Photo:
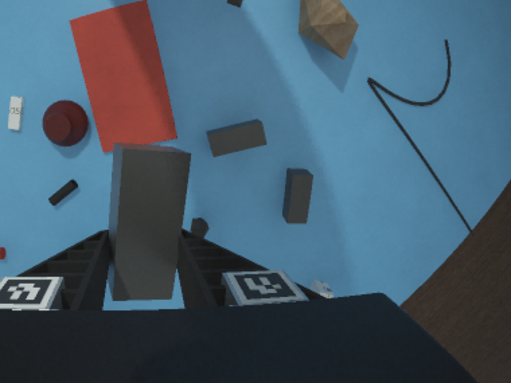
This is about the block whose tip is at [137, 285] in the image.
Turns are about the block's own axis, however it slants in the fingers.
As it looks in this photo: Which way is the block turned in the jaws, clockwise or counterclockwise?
counterclockwise
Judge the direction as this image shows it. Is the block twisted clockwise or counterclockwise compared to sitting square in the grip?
counterclockwise
